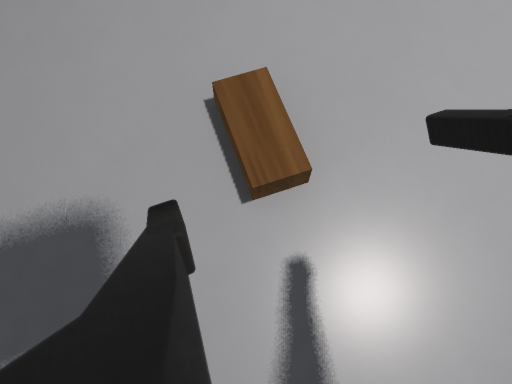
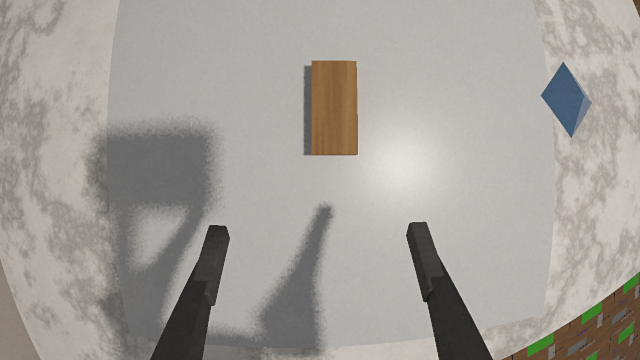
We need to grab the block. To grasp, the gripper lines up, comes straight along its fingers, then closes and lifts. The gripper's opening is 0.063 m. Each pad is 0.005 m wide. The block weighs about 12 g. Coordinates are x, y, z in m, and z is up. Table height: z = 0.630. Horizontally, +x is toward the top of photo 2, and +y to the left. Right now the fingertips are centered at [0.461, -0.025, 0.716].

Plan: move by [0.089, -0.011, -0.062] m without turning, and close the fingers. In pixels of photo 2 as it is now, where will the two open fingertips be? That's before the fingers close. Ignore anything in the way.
[280, 49] and [392, 49]

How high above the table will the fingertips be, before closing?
0.024 m

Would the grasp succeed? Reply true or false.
false

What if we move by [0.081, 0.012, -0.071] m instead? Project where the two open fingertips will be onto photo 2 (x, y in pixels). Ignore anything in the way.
[242, 67] and [350, 64]

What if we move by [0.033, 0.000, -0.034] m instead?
[247, 145] and [387, 142]

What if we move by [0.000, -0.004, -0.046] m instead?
[262, 213] and [390, 211]

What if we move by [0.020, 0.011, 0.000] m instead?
[197, 176] and [377, 173]

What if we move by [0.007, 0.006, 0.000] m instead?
[211, 211] and [390, 208]

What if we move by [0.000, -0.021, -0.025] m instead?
[293, 220] and [437, 216]

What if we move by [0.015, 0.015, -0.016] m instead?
[203, 187] and [359, 185]
